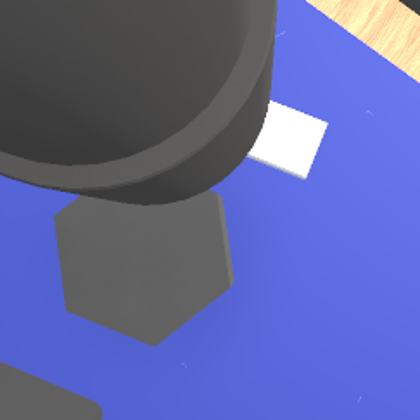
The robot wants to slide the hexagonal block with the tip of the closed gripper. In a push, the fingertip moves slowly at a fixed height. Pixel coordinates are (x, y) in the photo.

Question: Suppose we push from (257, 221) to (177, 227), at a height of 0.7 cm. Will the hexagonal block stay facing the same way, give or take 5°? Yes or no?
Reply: No
